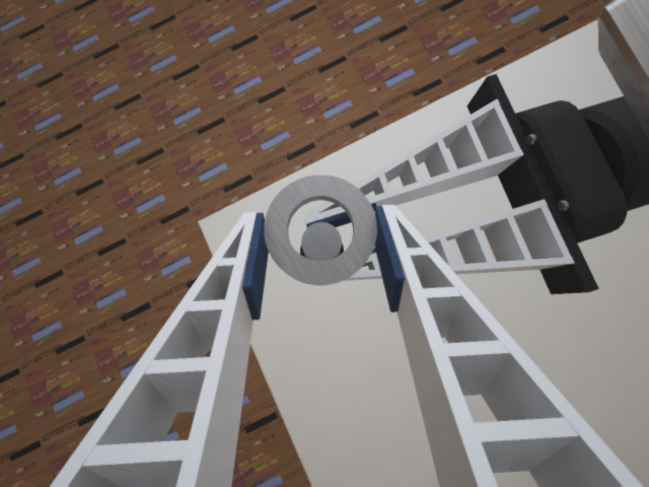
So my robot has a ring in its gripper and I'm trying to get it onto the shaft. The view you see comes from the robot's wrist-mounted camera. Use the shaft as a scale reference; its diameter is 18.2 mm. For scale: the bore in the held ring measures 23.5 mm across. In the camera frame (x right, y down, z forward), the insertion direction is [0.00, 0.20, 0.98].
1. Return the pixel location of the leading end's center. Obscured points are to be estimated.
(320, 231)
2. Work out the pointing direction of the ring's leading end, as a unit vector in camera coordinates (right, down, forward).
[0.00, 0.20, 0.98]
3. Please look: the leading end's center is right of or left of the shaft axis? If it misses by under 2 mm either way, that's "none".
none
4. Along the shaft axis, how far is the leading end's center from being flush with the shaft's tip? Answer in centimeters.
Hard to tell from nearly end-on: about 2.3 to 3.8 cm. A look from the side would settle it.
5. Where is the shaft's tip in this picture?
(321, 241)
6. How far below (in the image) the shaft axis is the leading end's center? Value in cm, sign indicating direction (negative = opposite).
+0.2
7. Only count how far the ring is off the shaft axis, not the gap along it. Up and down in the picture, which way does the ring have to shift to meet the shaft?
Up
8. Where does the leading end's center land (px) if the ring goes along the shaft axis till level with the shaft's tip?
(321, 246)
